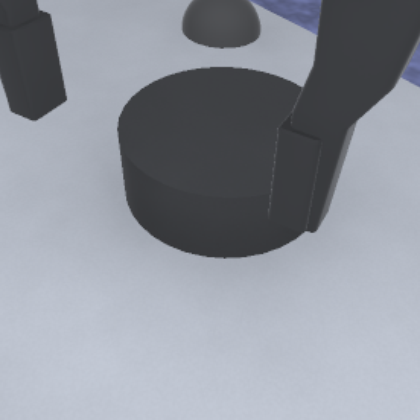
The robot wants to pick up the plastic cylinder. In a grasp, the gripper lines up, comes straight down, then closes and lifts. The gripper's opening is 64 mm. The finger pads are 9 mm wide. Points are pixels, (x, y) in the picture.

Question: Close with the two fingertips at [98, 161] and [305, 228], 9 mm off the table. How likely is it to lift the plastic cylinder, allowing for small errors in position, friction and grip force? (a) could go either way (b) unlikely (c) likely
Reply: a
